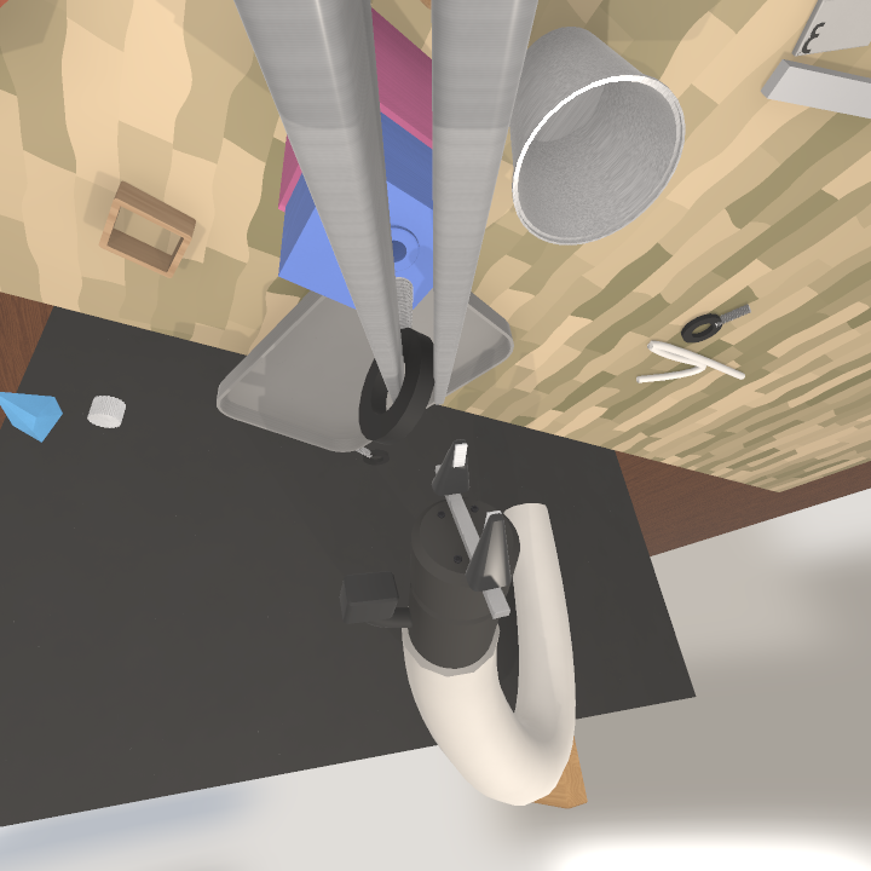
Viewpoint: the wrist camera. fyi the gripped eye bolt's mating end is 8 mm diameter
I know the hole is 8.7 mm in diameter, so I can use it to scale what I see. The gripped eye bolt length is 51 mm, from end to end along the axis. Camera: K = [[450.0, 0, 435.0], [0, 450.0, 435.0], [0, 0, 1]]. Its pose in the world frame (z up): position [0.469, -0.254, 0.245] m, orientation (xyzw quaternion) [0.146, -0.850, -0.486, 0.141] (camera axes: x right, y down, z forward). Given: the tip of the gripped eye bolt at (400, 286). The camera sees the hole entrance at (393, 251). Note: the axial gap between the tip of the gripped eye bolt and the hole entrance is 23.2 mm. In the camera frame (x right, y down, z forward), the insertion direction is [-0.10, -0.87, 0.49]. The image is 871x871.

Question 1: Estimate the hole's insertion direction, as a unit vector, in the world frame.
[0.00, 0.00, -1.00]
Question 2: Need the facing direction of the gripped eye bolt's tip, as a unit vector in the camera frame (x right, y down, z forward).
[0.00, -0.89, 0.45]
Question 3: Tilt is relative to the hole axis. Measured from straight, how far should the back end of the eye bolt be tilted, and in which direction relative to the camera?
2°, toward the camera
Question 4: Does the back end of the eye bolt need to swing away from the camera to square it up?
No
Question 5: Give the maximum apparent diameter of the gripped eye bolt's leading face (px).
26
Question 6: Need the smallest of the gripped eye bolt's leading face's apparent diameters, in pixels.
19
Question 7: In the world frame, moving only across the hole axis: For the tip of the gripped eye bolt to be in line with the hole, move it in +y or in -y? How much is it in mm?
6 mm +y
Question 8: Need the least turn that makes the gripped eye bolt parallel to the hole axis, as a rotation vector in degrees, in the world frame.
[4, -4, 0]
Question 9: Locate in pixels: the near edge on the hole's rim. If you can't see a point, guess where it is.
(392, 240)
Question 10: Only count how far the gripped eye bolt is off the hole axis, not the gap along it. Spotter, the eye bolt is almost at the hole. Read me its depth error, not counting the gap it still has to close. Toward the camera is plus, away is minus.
+6 mm
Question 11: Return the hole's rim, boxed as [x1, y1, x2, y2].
[380, 240, 406, 262]
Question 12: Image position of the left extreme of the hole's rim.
(380, 252)
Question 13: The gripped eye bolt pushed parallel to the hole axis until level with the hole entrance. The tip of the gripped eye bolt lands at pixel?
(395, 235)
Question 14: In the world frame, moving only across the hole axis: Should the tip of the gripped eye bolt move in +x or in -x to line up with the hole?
-x
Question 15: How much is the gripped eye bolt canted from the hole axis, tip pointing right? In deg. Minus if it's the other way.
6
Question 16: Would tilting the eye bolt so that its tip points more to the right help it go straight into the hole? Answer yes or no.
no
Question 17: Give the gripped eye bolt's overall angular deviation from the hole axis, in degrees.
6
